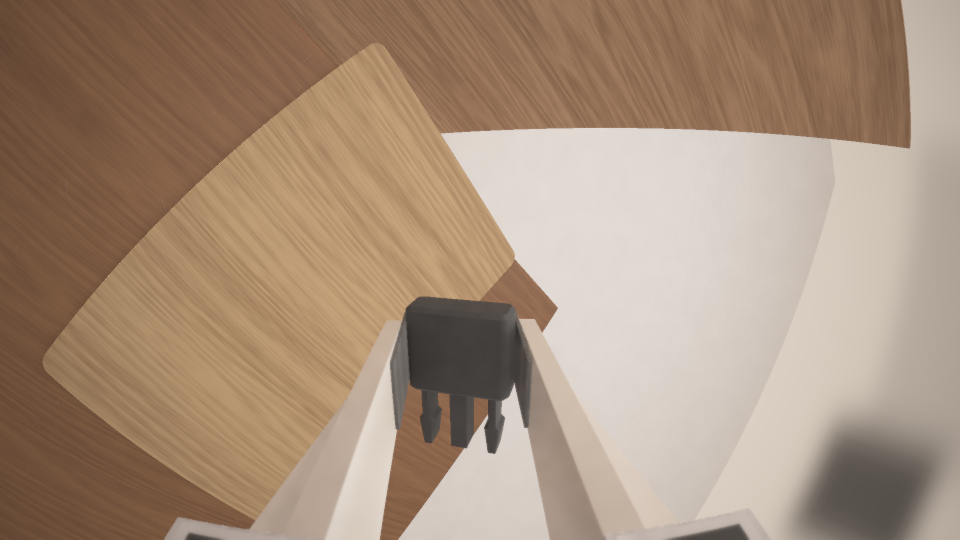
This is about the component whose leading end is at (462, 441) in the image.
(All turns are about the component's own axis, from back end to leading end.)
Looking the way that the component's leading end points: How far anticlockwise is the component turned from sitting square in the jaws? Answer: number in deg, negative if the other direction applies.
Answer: -17
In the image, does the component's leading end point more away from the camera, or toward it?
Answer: Away
